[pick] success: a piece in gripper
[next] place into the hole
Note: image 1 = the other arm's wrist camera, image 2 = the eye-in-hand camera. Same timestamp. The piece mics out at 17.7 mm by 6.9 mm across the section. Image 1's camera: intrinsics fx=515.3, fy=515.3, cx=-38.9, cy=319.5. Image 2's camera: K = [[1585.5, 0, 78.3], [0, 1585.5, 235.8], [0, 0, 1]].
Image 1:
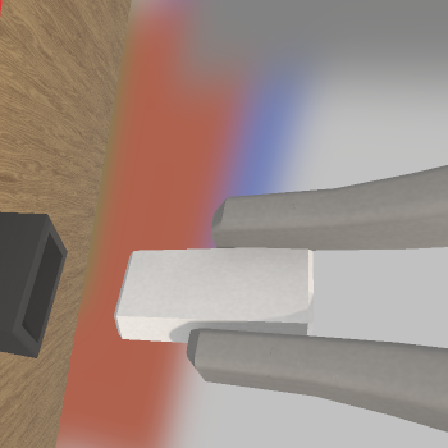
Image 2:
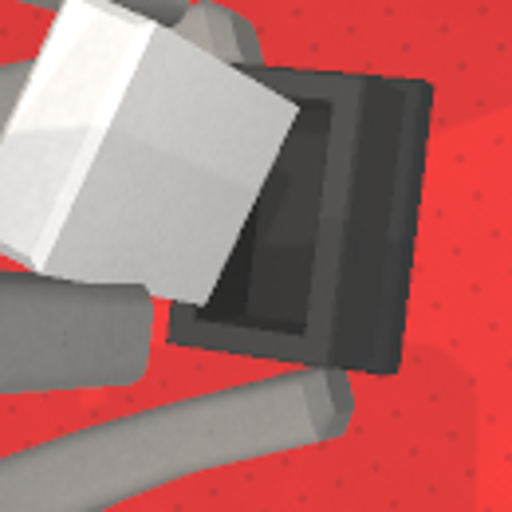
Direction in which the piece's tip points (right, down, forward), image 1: [-0.86, -0.04, 0.52]
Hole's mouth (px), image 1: (43, 288)
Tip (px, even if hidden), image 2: (219, 191)
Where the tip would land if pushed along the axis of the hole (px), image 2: (276, 198)
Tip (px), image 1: (124, 293)
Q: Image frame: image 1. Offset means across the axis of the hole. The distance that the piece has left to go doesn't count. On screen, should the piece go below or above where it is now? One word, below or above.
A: below
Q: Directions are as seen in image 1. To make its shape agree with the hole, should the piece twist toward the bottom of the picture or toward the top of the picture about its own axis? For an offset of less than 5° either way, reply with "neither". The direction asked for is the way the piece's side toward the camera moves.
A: Down
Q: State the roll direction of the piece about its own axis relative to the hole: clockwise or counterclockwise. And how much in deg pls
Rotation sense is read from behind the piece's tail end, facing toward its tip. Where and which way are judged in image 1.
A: 18° clockwise
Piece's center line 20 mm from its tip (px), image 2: (120, 153)
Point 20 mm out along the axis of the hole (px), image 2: (190, 204)
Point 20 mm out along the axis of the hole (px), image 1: (139, 299)
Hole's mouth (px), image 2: (262, 212)
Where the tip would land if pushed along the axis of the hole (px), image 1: (46, 285)
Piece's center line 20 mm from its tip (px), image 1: (237, 295)
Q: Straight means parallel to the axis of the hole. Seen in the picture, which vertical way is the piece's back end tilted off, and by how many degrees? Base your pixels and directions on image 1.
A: Up, 6°
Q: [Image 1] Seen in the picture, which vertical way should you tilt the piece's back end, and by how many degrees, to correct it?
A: Down, 6°
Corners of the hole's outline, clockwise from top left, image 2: (221, 90), (333, 100), (305, 336), (193, 320)
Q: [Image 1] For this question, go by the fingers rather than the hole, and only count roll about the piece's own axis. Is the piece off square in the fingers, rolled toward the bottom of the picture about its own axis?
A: No
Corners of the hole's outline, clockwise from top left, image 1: (49, 231), (62, 255), (37, 343), (21, 325)
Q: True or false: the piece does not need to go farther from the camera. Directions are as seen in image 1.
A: True
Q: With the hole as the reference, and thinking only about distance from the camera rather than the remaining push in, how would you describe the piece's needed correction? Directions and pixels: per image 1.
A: Closer to the camera
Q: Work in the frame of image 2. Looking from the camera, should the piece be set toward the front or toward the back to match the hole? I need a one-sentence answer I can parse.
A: It should be set toward the back.
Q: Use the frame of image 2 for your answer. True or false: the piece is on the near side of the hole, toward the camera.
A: True
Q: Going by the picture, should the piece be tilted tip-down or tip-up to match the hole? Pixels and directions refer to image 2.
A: tip-up
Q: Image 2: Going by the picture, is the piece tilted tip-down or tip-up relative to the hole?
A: tip-down
